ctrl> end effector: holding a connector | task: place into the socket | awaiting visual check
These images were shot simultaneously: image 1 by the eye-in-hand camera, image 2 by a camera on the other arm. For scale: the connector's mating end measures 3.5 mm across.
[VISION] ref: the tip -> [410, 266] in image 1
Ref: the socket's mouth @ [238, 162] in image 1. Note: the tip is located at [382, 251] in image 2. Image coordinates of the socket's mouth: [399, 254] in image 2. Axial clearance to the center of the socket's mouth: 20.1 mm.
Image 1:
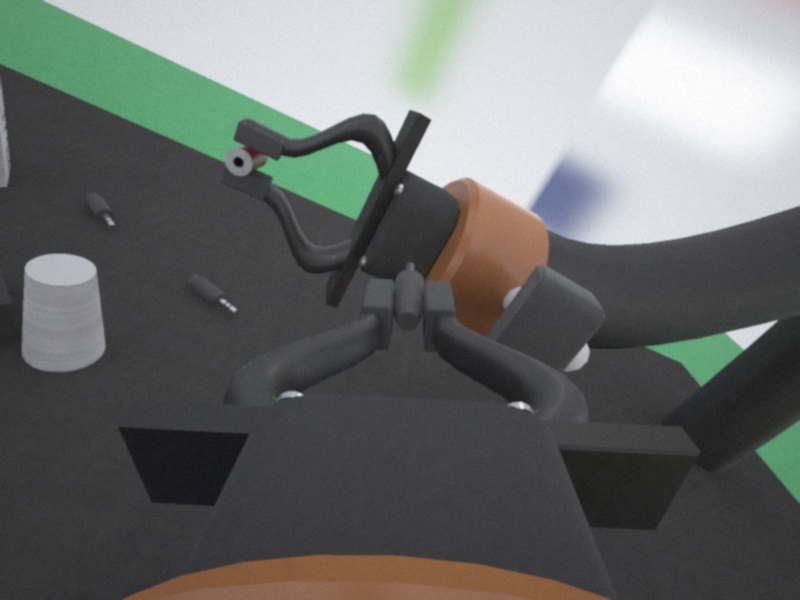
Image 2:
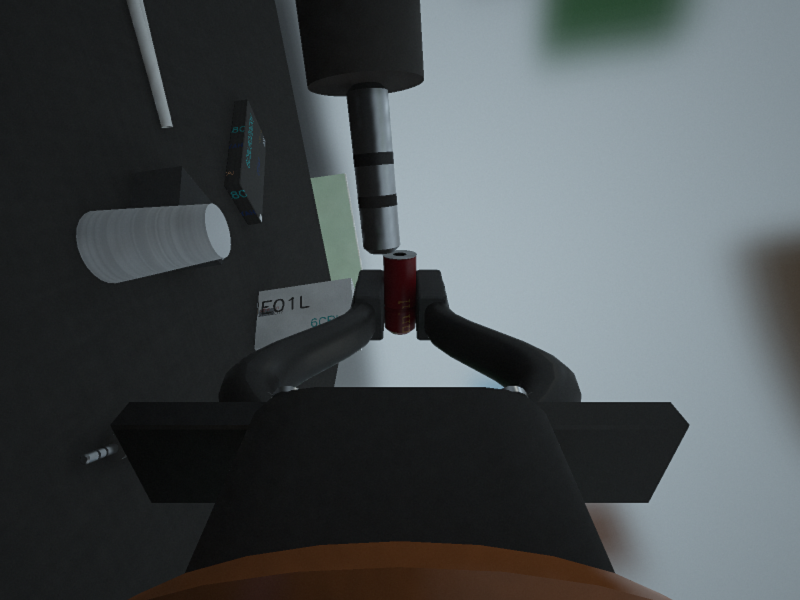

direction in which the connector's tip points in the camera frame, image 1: [0.04, -0.47, 0.88]
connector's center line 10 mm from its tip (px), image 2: [371, 137]
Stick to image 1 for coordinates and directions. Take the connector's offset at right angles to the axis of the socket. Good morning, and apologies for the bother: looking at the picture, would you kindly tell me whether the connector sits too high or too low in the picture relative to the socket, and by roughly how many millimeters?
Too low, by 34 mm
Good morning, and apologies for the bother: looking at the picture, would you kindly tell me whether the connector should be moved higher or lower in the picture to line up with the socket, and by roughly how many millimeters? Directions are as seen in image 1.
Higher, by 34 mm
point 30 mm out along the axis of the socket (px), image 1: [205, 174]
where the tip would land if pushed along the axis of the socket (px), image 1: [406, 248]
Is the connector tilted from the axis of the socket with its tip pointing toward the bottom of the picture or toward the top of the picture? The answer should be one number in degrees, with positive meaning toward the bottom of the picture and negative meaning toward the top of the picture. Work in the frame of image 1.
-2
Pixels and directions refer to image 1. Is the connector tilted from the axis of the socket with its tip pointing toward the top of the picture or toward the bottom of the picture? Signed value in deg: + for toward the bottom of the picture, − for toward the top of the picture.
-2
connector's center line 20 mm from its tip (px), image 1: [409, 290]
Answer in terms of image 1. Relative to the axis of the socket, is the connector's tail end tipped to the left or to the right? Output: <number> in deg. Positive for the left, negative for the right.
5
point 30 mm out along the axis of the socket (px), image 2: [399, 140]
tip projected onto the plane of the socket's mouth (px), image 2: [386, 422]
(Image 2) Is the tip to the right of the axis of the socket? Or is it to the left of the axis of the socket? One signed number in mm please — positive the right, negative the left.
-2
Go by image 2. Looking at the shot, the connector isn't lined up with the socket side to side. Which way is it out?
Left
